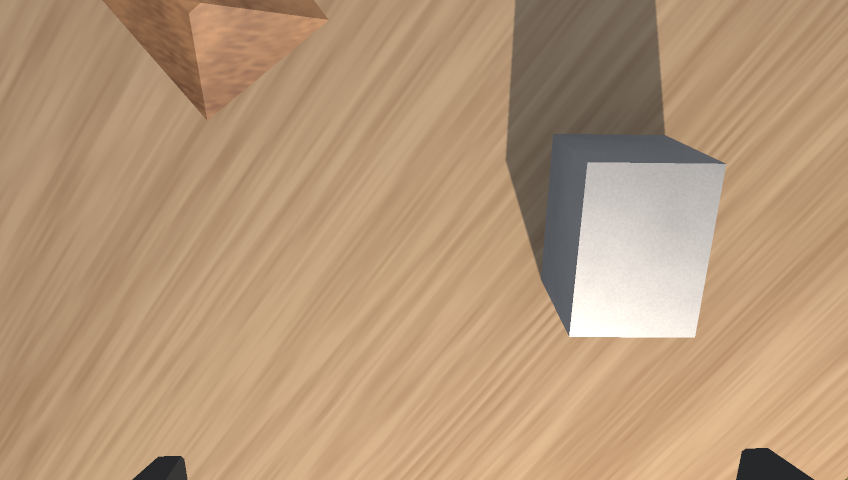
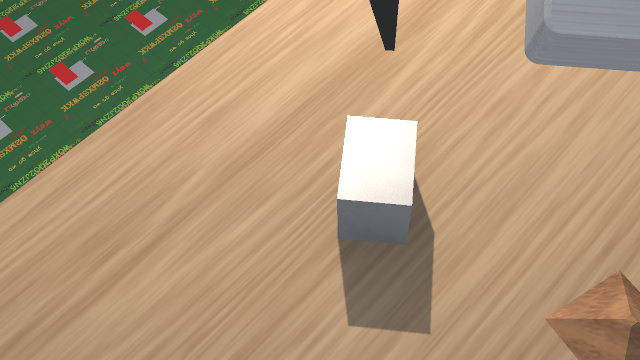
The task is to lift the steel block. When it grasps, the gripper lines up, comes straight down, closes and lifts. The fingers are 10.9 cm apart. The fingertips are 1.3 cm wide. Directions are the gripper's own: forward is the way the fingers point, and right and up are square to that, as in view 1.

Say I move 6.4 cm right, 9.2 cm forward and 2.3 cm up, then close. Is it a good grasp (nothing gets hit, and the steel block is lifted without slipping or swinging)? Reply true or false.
true

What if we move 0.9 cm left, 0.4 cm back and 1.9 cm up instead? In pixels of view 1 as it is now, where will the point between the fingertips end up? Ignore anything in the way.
(420, 407)

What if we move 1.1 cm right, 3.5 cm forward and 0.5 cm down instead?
(497, 394)

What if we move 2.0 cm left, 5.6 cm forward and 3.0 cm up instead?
(375, 239)

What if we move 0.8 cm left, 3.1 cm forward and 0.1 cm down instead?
(421, 390)
